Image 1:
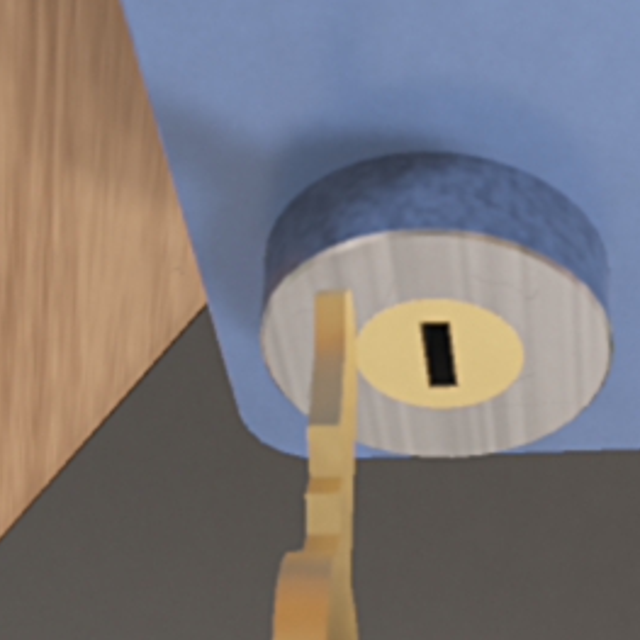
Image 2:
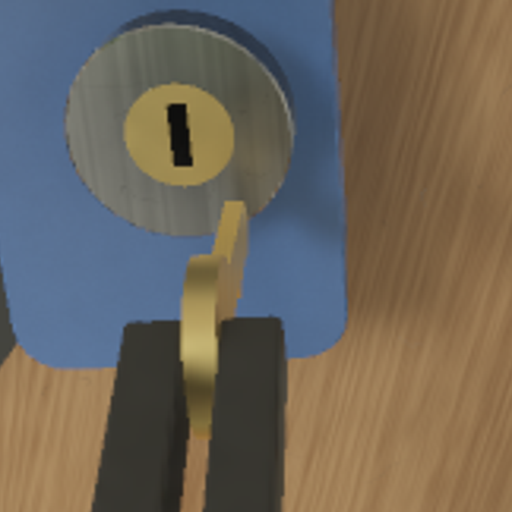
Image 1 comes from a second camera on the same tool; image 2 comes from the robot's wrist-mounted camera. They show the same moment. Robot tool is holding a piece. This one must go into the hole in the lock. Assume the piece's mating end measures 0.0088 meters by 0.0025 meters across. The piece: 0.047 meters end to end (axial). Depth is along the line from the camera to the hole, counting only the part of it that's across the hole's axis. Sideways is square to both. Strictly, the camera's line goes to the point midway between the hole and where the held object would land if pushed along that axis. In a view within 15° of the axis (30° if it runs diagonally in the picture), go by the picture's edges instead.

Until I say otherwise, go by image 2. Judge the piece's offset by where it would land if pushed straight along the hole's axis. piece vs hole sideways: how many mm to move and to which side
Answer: 11.0 mm, left
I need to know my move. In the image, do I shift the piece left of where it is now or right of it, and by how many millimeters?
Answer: Left of it, 11.0 mm
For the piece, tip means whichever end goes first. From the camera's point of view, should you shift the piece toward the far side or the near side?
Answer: The near side
